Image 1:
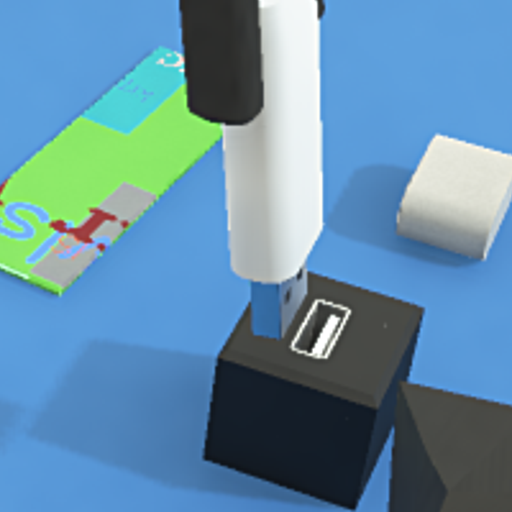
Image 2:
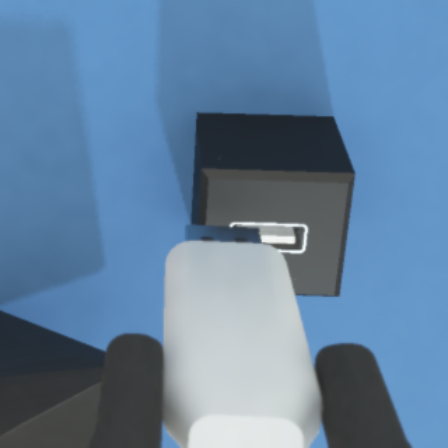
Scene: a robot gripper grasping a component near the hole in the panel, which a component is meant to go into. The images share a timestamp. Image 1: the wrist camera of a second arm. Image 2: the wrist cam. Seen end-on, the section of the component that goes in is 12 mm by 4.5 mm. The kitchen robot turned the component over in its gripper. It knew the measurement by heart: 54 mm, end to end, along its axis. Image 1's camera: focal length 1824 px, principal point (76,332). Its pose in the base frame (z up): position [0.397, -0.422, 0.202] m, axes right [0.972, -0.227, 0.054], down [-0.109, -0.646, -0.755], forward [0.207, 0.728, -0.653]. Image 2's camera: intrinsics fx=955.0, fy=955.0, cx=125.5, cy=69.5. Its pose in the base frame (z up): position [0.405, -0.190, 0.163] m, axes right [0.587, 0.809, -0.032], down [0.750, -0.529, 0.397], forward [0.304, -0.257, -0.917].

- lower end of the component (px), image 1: (280,313)
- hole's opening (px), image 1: (320,329)
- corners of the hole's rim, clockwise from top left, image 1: (318,301), (348,310), (323,358), (292,348)
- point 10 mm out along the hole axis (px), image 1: (330,278)
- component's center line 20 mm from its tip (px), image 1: (275,201)
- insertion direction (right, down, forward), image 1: [-0.05, 0.76, 0.65]
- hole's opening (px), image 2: (267,237)
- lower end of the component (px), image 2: (221,238)
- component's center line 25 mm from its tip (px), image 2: (230,313)
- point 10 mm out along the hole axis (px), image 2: (274,271)
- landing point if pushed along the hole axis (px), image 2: (218,212)
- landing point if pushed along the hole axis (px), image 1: (273,353)
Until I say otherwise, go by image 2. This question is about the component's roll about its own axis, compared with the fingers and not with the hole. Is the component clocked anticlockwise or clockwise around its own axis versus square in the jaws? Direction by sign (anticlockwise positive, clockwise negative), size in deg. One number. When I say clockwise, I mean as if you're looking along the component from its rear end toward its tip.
0
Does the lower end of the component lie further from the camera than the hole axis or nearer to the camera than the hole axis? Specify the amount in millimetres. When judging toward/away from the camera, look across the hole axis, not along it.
nearer, 6 mm
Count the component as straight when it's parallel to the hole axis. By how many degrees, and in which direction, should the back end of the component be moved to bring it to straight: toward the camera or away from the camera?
9°, away from the camera
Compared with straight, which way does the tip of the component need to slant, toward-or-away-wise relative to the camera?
Toward the camera
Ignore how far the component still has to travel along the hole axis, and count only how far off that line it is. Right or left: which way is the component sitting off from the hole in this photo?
left
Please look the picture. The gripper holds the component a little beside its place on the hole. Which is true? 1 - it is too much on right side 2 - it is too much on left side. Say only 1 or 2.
2
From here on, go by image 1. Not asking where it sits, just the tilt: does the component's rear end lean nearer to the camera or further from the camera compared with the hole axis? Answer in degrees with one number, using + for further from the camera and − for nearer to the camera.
+1
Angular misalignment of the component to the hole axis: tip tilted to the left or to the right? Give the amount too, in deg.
right, 9 deg
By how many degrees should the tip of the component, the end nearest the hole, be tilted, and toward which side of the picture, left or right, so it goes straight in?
9° to the left
